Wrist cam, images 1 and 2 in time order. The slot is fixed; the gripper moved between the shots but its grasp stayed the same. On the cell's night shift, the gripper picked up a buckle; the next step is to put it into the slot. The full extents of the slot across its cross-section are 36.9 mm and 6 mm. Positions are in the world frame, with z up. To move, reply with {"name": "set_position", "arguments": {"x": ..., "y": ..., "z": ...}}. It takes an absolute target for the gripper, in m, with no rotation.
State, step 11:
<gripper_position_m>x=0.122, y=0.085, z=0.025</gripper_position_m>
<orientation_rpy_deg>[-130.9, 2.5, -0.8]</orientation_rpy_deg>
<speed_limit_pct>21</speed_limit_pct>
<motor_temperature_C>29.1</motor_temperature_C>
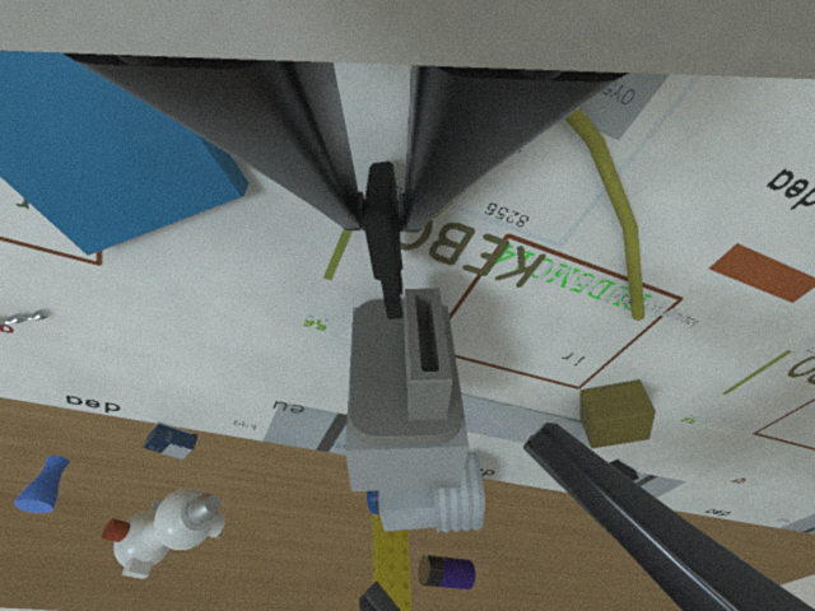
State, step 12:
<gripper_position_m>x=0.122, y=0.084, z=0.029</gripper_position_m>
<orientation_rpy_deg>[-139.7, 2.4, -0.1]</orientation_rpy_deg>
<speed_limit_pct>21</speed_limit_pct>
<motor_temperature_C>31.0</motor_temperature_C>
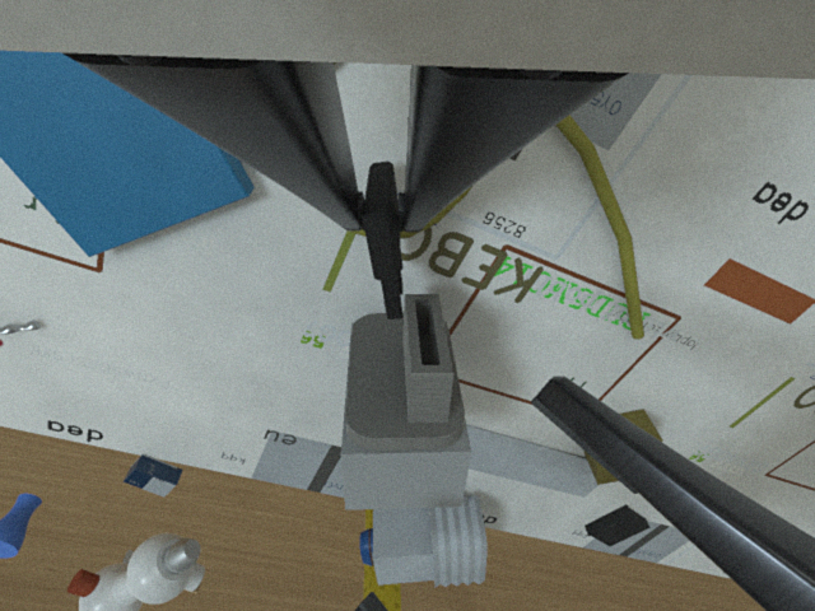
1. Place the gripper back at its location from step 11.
{"name": "set_position", "arguments": {"x": 0.122, "y": 0.085, "z": 0.025}}

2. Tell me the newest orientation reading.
[-139.7, 2.4, -0.1]

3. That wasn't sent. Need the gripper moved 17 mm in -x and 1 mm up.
{"name": "set_position", "arguments": {"x": 0.105, "y": 0.084, "z": 0.030}}
